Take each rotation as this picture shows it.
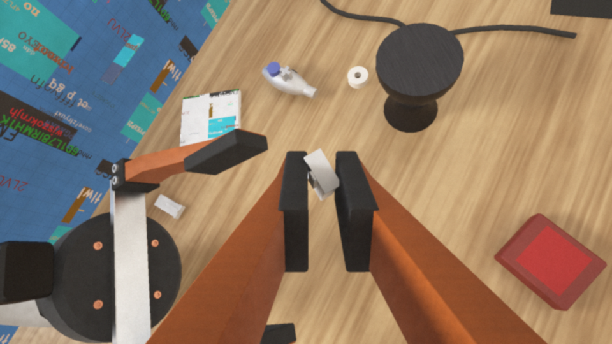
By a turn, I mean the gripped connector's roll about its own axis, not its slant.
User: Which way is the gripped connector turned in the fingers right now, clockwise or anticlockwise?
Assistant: anticlockwise
